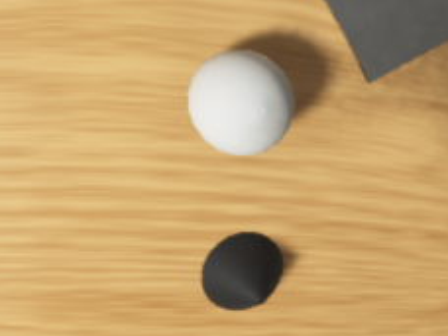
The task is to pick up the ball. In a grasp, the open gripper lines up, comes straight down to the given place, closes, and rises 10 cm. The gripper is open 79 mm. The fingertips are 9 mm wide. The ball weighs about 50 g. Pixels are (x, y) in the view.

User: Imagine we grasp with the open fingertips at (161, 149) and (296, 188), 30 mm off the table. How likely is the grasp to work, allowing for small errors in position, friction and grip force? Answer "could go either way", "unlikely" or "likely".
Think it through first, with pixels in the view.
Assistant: Way in: clear.
Between the pads: nothing. They close 3 mm to the side of it.
Answer: unlikely
